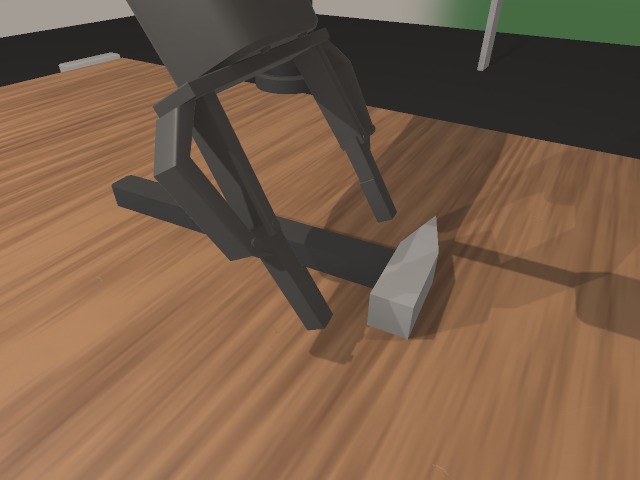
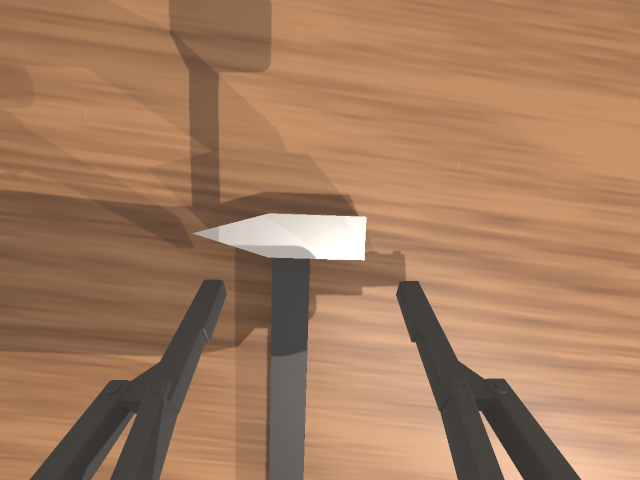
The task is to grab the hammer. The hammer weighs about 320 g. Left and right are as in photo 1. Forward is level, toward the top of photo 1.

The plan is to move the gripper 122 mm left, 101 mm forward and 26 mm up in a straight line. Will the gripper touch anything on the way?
No.
